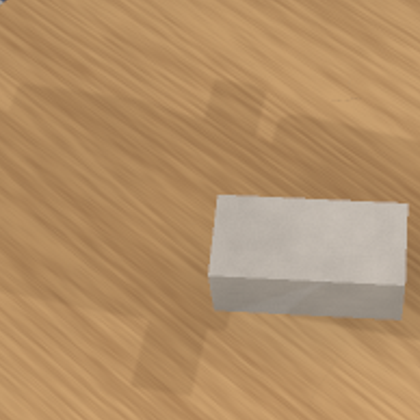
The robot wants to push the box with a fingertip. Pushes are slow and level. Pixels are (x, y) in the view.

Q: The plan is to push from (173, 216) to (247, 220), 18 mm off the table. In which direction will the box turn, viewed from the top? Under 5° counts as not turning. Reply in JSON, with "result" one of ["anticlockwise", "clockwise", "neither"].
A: {"result": "clockwise"}

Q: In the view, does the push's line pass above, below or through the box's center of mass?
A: Above it

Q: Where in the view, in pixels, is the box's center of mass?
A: (309, 257)
